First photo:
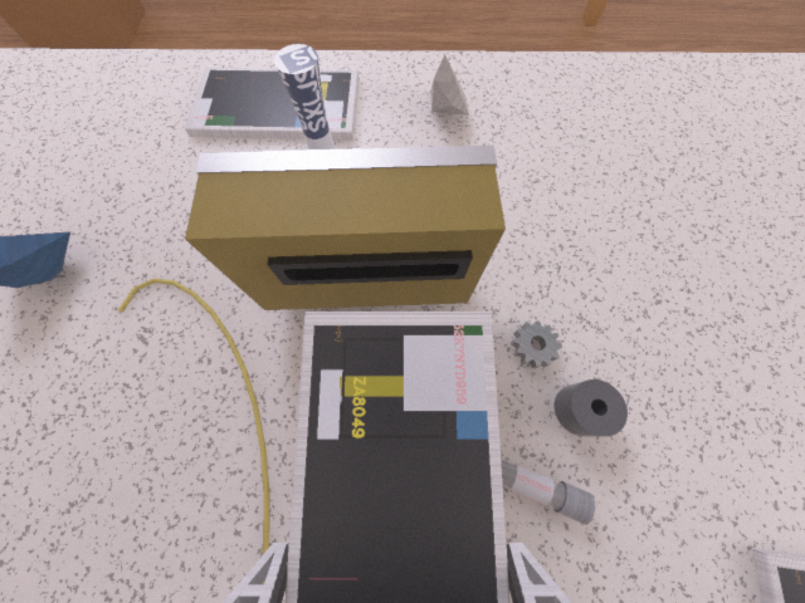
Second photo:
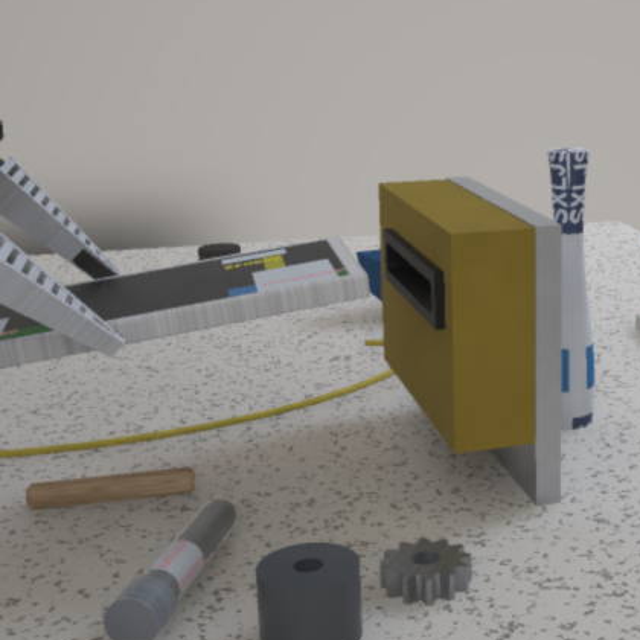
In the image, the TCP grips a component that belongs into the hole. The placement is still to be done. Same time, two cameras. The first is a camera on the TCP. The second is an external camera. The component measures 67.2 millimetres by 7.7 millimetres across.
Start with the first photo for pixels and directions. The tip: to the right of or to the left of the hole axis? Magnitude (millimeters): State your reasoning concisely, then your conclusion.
Tip at (398, 313), hole at (372, 272)
Gap along the axis ≈ 21.1 mm
Pushed straight in, it lands at (396, 262)
Its miss has a component of 24.2 px right
Scale that way ≈ 2.5 px/mm
Offset = 24.2 / 2.5 = 9.7 mm
=> right, 9.7 mm

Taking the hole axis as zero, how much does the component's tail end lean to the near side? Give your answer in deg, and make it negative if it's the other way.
-7

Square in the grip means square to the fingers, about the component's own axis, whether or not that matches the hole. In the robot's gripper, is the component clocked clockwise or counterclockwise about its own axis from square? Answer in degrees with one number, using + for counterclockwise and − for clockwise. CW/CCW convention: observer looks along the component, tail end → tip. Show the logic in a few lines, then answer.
Across its tip, its midline runs from (307, 313) to (489, 313)
Square in the fingers, that would run from (307, 313) to (489, 313)
So it's rolled about 0°
=> 0

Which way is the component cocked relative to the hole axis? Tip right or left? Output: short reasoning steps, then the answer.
Tip at (398, 313)
50 mm back along its center line: (397, 460)
If it were straight, that would be at (403, 463)
The difference has a component of 5.2 px left
At about 3.08 px/mm, that's 5.2 / 3.08 = 1.7 mm
Its tail end leans asin(1.7 / 50) = 2° that way, so its tip points right
=> right

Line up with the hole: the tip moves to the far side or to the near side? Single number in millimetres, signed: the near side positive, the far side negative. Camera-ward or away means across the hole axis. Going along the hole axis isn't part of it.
-8.4
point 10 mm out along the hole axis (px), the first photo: (372, 295)
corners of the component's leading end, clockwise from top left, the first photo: (304, 311), (492, 311), (487, 315), (309, 315)
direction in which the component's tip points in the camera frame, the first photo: [0.00, -0.97, 0.24]
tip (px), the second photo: (353, 263)
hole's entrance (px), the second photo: (407, 275)
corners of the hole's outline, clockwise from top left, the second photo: (385, 241), (431, 282), (431, 314), (386, 269)
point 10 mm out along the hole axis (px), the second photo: (379, 277)
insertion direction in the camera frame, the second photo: [0.94, -0.07, 0.33]
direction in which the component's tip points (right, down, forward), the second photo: [0.95, -0.18, 0.27]
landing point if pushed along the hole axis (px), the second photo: (413, 259)
